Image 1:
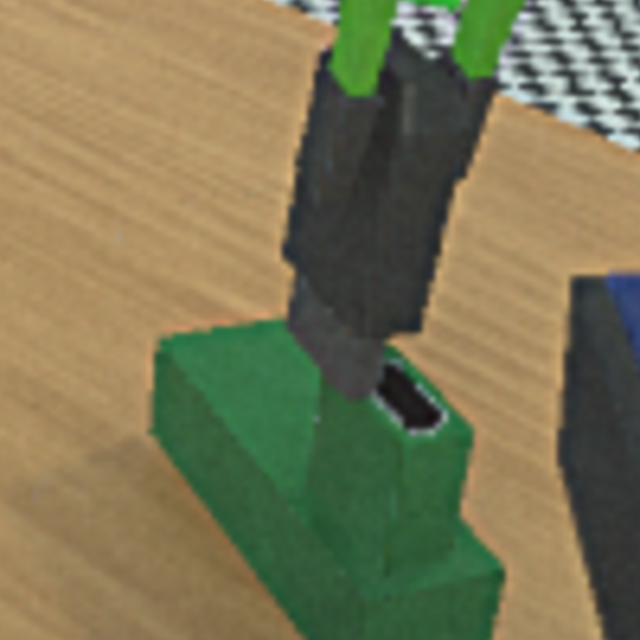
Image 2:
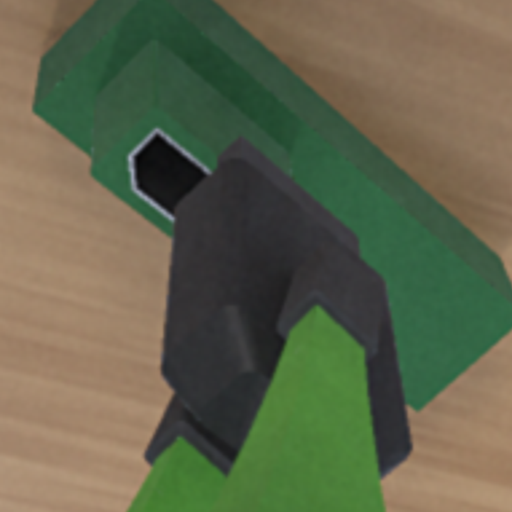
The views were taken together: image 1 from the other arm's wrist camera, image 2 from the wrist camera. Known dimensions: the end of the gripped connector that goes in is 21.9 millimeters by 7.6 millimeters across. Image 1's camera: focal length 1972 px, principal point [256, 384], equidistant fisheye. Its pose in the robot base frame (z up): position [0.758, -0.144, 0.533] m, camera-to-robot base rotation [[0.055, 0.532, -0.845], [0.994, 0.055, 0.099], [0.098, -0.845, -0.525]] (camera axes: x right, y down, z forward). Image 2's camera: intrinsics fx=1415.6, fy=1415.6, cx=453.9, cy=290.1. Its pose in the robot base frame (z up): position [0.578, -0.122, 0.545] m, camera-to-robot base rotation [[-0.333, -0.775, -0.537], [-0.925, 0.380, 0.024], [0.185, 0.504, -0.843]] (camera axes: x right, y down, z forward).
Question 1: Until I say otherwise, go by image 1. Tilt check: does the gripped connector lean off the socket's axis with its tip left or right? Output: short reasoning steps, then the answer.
Tip at [334, 361]
50 mm back along its center line: [395, 76]
If it were straight, that would be at [374, 72]
The difference has a component of 21.1 px right
At about 6.79 px/mm, that's 21.1 / 6.79 = 3.1 mm
Its tail end leans asin(3.1 / 50) = 4° that way, so its tip points left
Answer: left
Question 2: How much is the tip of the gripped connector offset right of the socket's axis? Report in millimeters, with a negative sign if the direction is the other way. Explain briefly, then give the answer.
Tip at [334, 361], socket at [398, 392]
Gap along the axis ≈ 3.1 mm
Pushed straight in, it lands at [332, 377]
Its miss has a component of 67.2 px left
Scale that way ≈ 6.26 px/mm
Offset = 67.2 / 6.26 = 10.7 mm
Answer: -10.7
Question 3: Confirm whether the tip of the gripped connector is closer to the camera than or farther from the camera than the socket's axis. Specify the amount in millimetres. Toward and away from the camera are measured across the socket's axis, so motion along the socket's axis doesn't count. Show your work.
Image 1: tip at [334, 361], socket at [398, 392]
Image 2: tip at [281, 203], socket at [199, 202]
Let g be the gap along the axis, d the offset away from image 1's camera, and s the offset to the right in image 1
s ≈ -10.7 mm
In image 1 it looks 3.3 mm out along the axis: 0.85 g + 0.52 d + 0.01 s = 3.3
In image 2 it looks 0.8 mm out along the axis: 0.45 g + 0.88 d + 0.17 s = 0.8
Solving: g = 3.2 mm, d = 1.3 mm
Answer: farther, 1.3 mm
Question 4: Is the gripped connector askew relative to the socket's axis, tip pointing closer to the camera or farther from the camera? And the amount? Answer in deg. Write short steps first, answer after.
If it were straight, the gripped connector would be seen about 59° from end-on
It's seen about 59° from end-on
Its tail end leans 59 - 59 = 0°
Answer: 0°
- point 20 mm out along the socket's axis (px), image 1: [415, 282]
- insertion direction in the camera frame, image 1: [-0.10, 0.85, 0.53]
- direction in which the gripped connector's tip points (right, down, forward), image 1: [-0.16, 0.83, 0.53]
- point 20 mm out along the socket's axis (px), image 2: [205, 275]
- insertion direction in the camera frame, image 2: [-0.19, -0.50, 0.84]
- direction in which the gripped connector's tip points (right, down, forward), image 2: [-0.12, -0.51, 0.85]
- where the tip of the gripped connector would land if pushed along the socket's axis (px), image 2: [279, 193]
